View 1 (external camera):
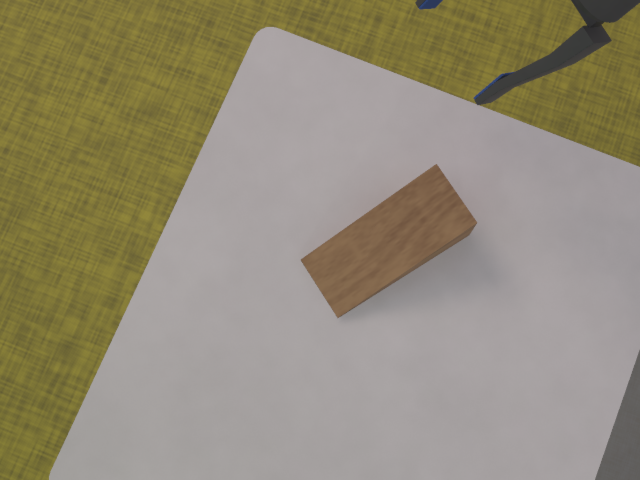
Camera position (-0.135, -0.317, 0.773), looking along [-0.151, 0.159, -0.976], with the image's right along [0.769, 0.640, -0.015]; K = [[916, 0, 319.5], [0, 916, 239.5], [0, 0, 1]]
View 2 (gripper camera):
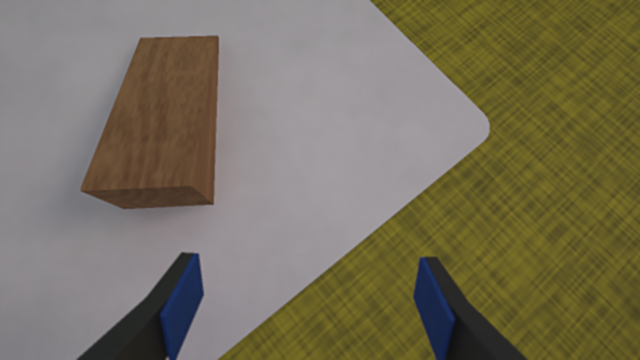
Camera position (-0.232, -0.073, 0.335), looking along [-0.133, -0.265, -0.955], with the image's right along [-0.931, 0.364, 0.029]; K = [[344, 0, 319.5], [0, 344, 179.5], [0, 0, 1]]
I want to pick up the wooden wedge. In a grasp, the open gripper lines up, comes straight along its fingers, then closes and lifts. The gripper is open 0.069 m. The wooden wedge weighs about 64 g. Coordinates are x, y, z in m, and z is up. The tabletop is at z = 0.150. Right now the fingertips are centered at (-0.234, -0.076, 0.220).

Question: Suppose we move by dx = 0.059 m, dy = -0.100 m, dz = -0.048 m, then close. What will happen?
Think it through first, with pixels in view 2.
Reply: Open fingertips: (62, 130) and (199, 134)
Their height above the table: 0.022 m
Way in: a finger hits the wooden wedge at (195, 163).
Answer: A finger hits the wooden wedge on the way in.
